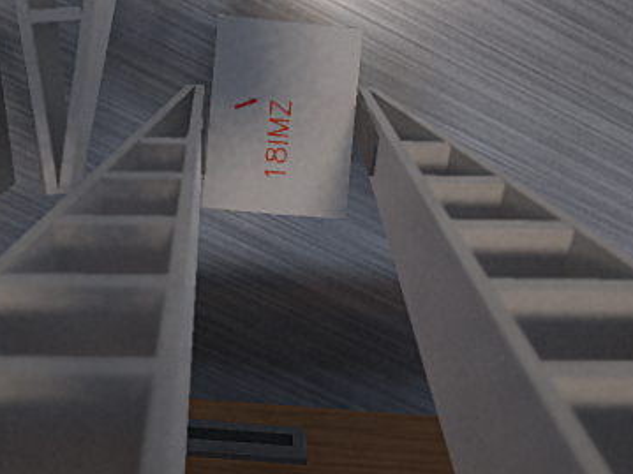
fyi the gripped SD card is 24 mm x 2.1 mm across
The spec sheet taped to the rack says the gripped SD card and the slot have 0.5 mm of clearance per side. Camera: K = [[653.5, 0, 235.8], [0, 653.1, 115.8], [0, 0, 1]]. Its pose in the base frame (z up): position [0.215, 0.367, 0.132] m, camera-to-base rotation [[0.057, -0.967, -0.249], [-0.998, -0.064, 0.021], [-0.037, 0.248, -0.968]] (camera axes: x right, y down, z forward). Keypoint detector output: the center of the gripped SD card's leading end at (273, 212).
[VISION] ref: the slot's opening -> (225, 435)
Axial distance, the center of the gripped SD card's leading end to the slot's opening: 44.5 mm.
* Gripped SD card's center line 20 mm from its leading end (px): (283, 93)
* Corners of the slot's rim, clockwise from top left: (159, 424), (292, 434), (293, 446), (156, 436)
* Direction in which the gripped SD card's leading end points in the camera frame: [-0.09, 1.00, 0.02]
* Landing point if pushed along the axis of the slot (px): (256, 437)
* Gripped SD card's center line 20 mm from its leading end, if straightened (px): (281, 96)
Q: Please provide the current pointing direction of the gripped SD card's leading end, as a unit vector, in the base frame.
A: [-0.97, 0.02, 0.23]
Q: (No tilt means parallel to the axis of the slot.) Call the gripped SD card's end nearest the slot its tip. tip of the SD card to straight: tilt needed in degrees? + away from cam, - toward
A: +14°
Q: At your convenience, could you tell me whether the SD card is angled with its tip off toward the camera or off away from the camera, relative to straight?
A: Toward
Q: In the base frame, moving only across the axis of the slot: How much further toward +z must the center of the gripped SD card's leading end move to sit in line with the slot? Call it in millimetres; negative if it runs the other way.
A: 0
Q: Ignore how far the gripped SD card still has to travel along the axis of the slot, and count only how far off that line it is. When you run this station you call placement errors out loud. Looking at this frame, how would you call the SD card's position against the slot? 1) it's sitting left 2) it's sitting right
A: 2
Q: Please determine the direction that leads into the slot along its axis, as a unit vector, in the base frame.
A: [-1.00, 0.00, 0.00]
